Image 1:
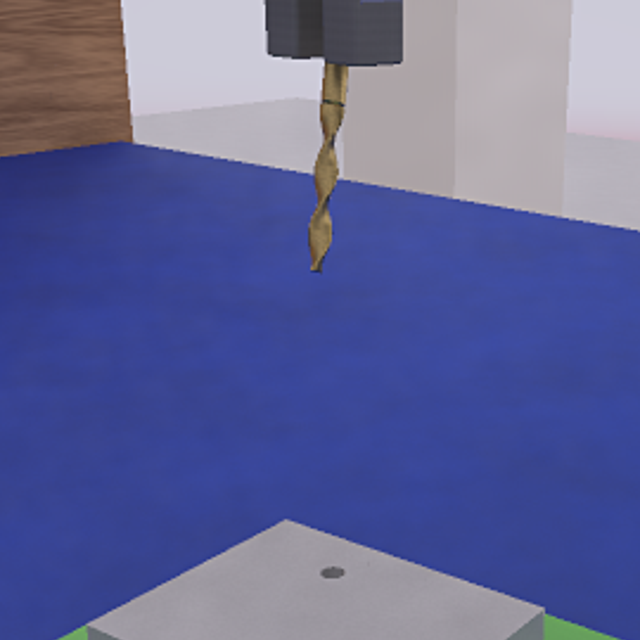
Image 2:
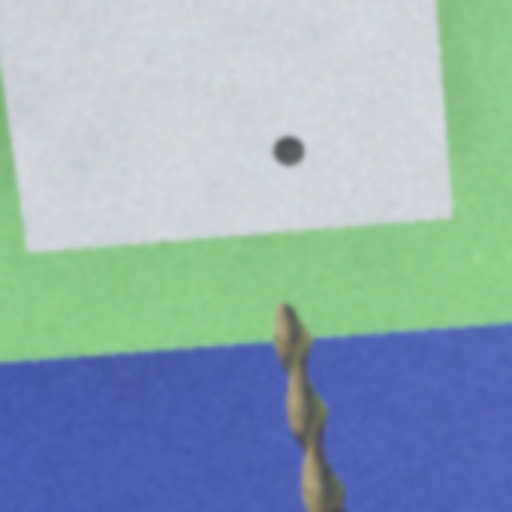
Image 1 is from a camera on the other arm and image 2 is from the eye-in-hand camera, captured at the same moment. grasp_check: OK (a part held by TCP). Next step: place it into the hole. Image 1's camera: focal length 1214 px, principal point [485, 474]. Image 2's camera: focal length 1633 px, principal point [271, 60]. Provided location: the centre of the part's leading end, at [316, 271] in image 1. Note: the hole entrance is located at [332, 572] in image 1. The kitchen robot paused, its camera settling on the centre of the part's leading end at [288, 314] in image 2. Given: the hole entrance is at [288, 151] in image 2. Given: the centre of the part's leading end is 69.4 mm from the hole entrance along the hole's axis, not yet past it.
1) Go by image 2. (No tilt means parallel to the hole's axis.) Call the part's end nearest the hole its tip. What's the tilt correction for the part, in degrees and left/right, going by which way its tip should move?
11° right
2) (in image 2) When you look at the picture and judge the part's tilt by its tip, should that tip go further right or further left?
The tip should go further right.
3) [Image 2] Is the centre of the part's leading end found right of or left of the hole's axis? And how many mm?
right, 2 mm
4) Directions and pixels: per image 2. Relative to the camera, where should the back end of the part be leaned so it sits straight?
Toward the camera
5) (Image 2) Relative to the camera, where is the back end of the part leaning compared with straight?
Away from the camera
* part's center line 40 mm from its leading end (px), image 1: [335, 74]
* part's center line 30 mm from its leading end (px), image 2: [324, 493]
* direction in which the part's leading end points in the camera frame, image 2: [-0.13, -0.56, 0.82]
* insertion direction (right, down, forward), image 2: [0.04, -0.26, 0.97]
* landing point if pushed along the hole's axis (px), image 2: [299, 149]
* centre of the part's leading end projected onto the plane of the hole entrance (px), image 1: [326, 570]
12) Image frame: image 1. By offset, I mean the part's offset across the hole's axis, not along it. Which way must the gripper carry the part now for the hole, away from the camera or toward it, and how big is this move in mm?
Toward the camera, 1 mm.
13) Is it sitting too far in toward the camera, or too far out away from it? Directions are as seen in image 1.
Too far out away from it
